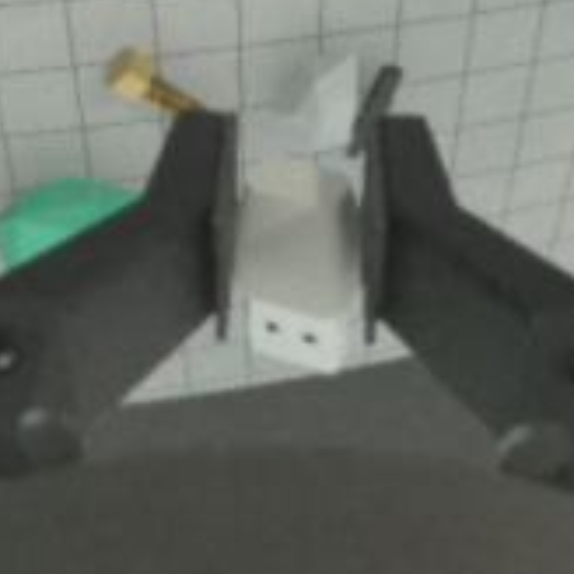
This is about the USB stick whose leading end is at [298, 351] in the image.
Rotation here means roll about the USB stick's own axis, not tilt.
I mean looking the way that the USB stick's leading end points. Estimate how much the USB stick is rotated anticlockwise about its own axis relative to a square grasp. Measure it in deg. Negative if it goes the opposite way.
-22
